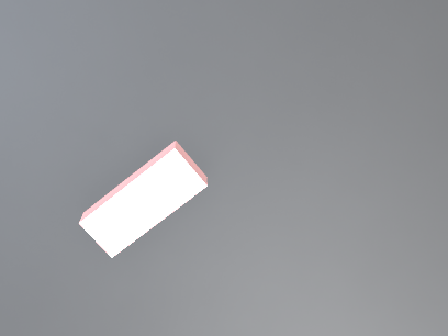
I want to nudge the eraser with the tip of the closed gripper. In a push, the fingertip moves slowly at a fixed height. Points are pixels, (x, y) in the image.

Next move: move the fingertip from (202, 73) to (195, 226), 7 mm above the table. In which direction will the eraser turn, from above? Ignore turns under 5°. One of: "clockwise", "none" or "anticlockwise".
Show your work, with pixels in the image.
In the image, it goes mostly down.
The center of mass is at (143, 199).
The push's line passes right of the center of mass.
Pushing down, right of the center of mass, turns it clockwise.
Answer: clockwise
